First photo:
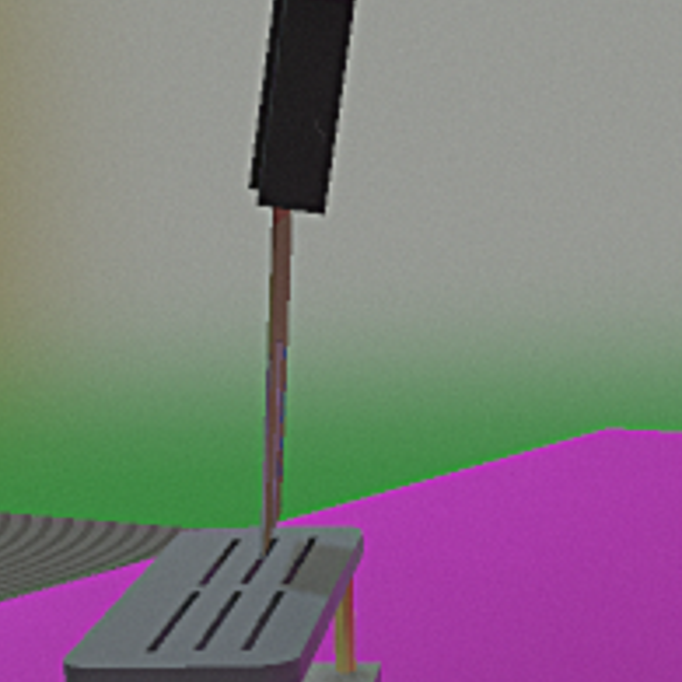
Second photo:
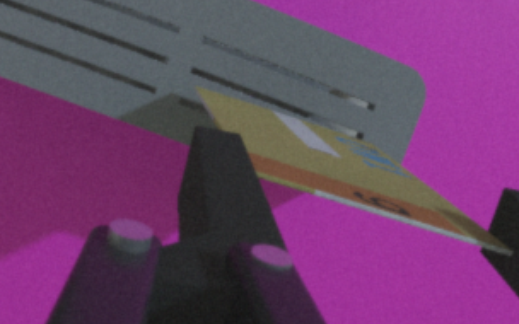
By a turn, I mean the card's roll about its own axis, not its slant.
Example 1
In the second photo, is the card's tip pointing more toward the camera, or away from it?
Away
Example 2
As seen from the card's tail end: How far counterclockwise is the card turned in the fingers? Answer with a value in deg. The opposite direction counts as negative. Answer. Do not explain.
-6
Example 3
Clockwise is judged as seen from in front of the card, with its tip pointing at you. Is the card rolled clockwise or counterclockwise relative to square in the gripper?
Counterclockwise
